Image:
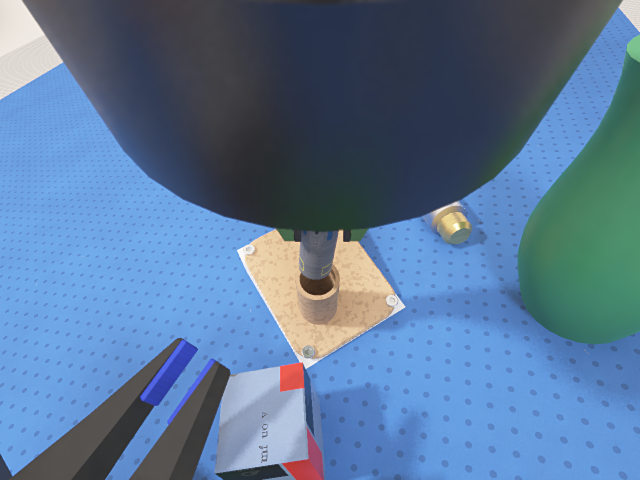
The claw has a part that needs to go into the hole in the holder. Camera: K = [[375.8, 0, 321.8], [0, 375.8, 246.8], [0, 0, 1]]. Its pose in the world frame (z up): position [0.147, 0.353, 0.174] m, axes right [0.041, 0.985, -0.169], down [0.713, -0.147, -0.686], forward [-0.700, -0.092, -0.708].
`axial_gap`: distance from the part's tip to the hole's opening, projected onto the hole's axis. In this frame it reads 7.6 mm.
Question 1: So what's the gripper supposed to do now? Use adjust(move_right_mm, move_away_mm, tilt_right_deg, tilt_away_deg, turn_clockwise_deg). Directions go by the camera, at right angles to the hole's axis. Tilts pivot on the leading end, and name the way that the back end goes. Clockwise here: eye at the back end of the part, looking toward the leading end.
adjust(0.8, -2.8, -5, -8, 0)

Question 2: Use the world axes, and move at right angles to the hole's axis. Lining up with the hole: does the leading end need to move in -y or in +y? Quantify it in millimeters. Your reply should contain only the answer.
0.6 mm +y

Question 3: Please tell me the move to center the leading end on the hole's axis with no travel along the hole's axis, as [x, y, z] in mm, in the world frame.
[2.7, 0.6, -0.9]

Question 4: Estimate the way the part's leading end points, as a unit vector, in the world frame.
[-0.16, -0.24, -0.96]
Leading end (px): x=315, y=265
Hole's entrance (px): x=317, y=278
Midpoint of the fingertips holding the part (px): x=322, y=231
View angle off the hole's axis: 23°
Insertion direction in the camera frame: [0.00, 0.46, 0.89]
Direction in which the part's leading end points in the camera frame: [-0.08, 0.58, 0.81]
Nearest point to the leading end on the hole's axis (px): x=317, y=271
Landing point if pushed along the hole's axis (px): x=315, y=272
